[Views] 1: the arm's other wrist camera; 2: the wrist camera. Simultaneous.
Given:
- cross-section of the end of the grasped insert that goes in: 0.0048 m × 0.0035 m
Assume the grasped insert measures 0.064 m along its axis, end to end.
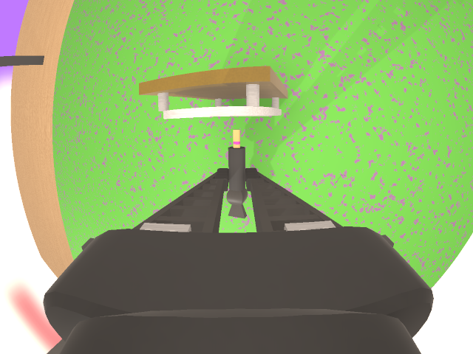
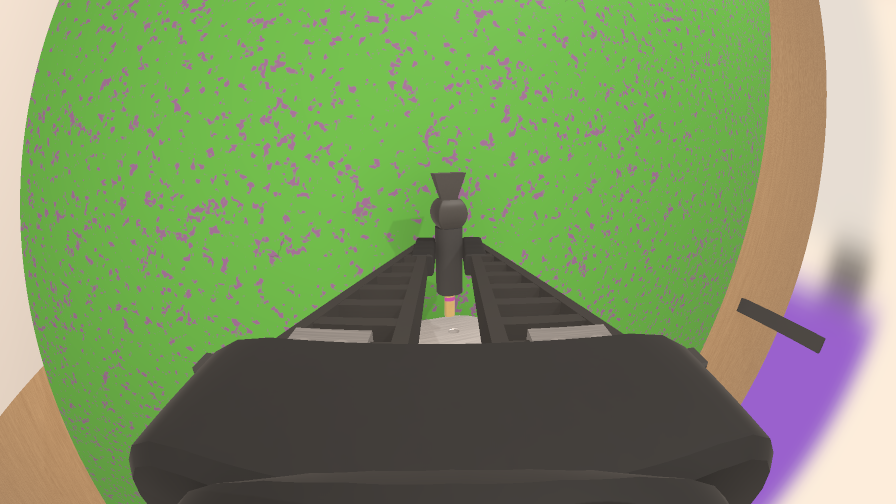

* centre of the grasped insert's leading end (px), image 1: [236, 129]
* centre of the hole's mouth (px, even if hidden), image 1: [233, 114]
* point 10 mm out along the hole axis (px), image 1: [233, 129]
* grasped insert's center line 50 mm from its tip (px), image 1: [237, 198]
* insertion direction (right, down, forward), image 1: [-0.01, -0.95, -0.30]
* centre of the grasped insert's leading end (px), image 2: [449, 315]
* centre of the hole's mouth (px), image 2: [453, 330]
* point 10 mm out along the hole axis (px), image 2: [453, 312]
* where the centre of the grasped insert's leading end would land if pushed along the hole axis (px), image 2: [449, 333]
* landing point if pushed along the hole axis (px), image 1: [236, 114]

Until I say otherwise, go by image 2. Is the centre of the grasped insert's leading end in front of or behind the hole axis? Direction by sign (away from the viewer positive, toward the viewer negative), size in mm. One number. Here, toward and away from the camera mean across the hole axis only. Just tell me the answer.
-2.4

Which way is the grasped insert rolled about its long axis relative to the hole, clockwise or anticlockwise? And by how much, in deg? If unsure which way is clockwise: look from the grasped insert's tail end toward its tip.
Hard to tell from this view: probably between 5 degrees clockwise and 40 degrees anticlockwise. A closer look or another angle would help.

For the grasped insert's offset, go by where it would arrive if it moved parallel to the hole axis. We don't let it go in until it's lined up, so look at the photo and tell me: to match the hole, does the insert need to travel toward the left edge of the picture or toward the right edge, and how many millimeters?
Toward the right edge, 1.9 mm

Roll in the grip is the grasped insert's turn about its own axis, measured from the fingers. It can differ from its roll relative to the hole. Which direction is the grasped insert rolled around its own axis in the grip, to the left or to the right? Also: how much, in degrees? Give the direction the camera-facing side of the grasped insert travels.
Can't tell exactly from this view: somewhere between 5 degrees right and 50 degrees right. A closer look or another angle would help.
